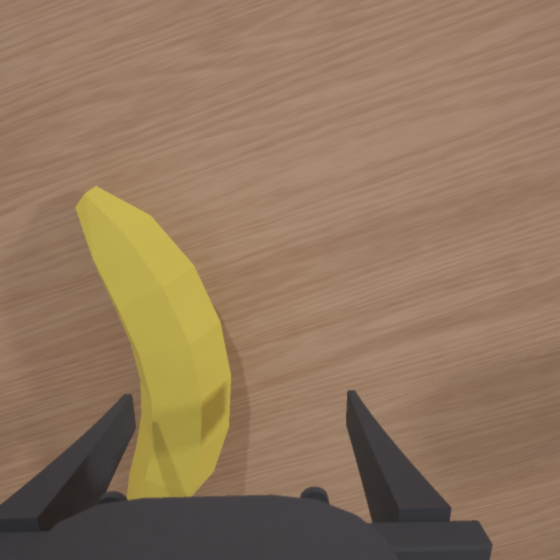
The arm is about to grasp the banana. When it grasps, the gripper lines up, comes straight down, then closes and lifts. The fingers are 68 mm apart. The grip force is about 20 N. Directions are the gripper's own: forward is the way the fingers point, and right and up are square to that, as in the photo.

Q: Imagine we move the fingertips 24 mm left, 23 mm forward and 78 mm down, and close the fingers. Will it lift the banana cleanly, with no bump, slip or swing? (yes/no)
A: no

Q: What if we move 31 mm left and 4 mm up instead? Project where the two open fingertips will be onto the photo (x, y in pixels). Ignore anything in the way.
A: (34, 401) and (251, 397)

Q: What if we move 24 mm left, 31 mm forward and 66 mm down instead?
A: (117, 500) and (272, 496)

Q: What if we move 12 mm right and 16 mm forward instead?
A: (182, 383) and (369, 380)

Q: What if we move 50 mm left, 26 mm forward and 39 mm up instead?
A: (4, 272) and (197, 270)

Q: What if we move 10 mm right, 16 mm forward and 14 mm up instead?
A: (172, 348) and (366, 345)

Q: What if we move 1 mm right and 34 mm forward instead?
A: (165, 361) and (334, 358)
